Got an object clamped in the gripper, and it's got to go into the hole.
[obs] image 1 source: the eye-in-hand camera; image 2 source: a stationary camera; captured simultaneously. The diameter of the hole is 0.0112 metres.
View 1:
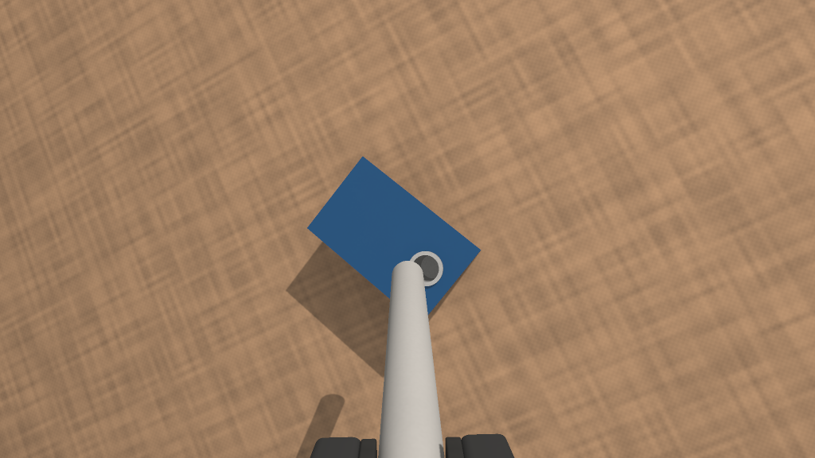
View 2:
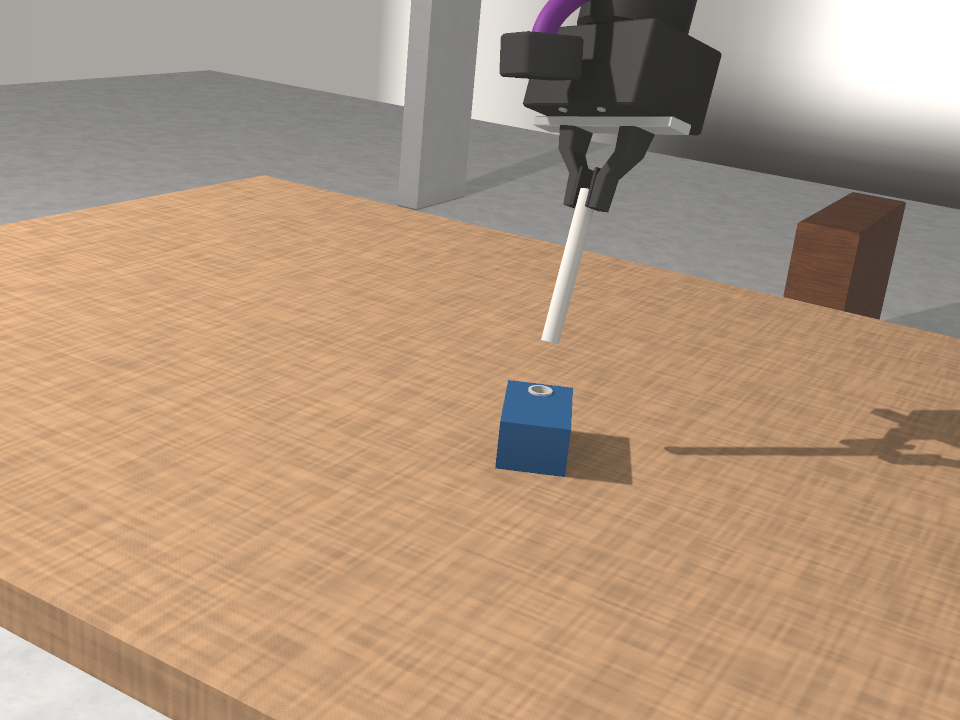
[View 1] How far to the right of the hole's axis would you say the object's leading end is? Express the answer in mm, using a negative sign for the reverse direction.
-2.0
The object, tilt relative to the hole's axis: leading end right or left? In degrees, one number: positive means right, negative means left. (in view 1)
-9.8
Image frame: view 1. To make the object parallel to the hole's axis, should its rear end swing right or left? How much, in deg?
Left, 9.8 degrees
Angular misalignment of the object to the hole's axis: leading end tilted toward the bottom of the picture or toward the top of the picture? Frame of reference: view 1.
Up
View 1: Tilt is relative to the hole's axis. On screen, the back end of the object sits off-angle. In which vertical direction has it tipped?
Down
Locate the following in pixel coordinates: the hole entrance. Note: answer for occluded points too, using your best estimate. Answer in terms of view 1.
[425, 268]
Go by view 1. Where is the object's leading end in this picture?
[407, 275]
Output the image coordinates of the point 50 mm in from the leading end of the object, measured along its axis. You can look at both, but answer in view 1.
[409, 356]
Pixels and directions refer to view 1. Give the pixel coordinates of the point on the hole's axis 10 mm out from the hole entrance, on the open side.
[421, 269]
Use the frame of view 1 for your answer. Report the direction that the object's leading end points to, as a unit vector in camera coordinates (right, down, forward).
[-0.01, -0.26, 0.96]
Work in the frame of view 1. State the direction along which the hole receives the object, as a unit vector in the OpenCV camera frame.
[0.17, 0.05, 0.98]
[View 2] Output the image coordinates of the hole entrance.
[540, 389]
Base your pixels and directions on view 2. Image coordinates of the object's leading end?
[549, 342]
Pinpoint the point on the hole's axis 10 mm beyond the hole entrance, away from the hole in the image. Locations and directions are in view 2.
[542, 374]
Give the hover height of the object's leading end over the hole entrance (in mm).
30.8 mm
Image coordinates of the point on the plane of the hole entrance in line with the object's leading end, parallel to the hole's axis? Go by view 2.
[544, 390]
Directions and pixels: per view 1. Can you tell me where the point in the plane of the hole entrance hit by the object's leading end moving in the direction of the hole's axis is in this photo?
[420, 271]
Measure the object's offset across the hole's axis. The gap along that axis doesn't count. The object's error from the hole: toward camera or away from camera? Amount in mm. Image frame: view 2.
Toward camera, 0.9 mm.
